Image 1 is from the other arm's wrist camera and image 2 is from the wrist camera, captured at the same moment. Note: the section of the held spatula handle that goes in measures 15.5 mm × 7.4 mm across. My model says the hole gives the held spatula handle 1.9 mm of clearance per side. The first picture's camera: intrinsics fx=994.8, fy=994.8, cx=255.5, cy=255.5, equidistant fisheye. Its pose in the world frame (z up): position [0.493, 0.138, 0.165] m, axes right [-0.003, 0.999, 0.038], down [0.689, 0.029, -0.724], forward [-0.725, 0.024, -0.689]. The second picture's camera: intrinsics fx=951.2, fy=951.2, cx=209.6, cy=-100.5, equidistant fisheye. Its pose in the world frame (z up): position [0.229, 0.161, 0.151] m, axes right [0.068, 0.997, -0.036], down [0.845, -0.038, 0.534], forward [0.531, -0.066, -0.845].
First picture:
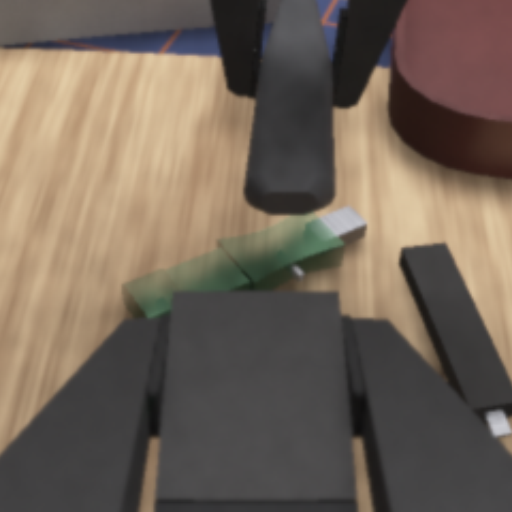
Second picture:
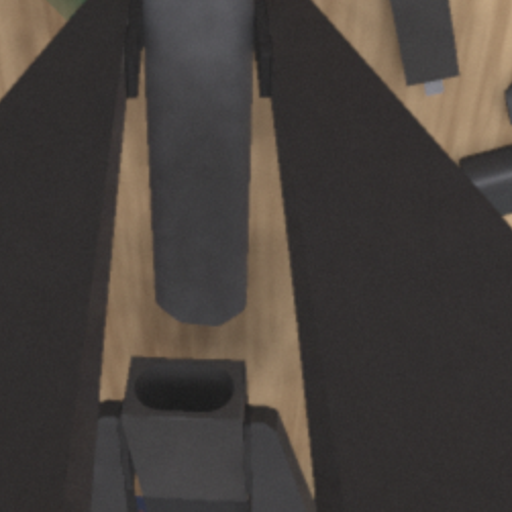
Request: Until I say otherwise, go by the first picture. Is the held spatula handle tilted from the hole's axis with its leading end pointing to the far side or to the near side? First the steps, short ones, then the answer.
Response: Leading end at [288, 203]
50 mm back along its center line: [294, 84]
If it were straight, that would be at [282, 58]
The difference has a component of 25.0 px to the far side
At about 4.23 px/mm, that's 25.0 / 4.23 = 5.9 mm
Its rear end leans asin(5.9 / 50) = 7° that way, so its leading end points to the near side
So: near side

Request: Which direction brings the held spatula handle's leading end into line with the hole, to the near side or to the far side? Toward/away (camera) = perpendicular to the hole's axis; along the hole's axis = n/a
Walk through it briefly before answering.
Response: The first picture: leading end at [288, 203], hole at [255, 328]
The second picture: leading end at [200, 315], hole at [184, 387]
Let g be the gap along the axis, d the offset away from the first picture's camera, and s the offset to the right in the first picture
s ≈ 5.4 mm
In the first picture it looks 20.3 mm out along the axis: 0.69 g - 0.72 d + 0.02 s = 20.3
In the second picture it looks 12.0 mm out along the axis: 0.54 g + 0.81 d - 0.21 s = 12.0
Solving: g = 27.2 mm, d = -1.9 mm
So: far side

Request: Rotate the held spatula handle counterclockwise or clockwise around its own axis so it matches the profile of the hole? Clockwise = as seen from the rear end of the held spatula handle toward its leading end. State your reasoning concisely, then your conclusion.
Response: Across its leading end, its midline runs from [260, 204] to [317, 203]
Matched to the hole, that would run from [260, 202] to [317, 204]
So it's rolled about 3° clockwise
So: counterclockwise

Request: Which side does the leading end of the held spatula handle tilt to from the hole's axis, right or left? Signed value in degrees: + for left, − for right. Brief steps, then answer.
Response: Leading end at [288, 203]
50 mm back along its center line: [294, 84]
If it were straight, that would be at [282, 58]
The difference has a component of 12.2 px right
At about 4.86 px/mm, that's 12.2 / 4.86 = 2.5 mm
Its rear end leans asin(2.5 / 50) = 3° that way, so its leading end points left
So: 3

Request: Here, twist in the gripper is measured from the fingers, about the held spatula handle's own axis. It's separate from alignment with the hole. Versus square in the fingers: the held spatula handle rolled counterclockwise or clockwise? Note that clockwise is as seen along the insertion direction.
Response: clockwise

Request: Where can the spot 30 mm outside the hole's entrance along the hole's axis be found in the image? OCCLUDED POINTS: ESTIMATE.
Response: [255, 203]

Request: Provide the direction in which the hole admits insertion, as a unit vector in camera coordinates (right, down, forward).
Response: [0.00, 0.64, -0.77]

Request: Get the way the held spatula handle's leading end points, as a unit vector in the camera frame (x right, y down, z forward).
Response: [-0.05, 0.54, -0.84]

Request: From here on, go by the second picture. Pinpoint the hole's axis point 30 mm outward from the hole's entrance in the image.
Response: [169, 295]

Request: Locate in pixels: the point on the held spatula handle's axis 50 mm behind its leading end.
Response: [198, 72]

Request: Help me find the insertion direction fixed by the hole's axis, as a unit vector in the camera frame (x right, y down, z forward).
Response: [0.06, 0.88, 0.47]

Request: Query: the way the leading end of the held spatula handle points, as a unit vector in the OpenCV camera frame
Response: [0.00, 0.93, 0.37]

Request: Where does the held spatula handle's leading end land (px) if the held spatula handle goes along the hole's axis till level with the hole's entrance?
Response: [211, 397]

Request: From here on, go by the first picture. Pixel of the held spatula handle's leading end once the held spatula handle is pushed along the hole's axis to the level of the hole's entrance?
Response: [293, 317]

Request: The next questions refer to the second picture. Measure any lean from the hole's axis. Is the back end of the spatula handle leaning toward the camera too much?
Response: No

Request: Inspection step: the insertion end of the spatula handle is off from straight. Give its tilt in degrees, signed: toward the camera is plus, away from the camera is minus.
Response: 6°
